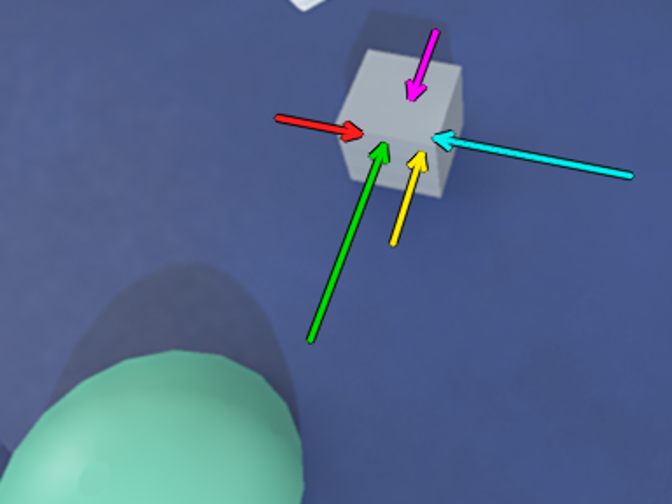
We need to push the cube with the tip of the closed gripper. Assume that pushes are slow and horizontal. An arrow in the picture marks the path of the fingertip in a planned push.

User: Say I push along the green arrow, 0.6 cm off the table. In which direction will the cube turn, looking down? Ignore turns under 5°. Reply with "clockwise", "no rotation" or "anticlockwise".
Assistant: clockwise
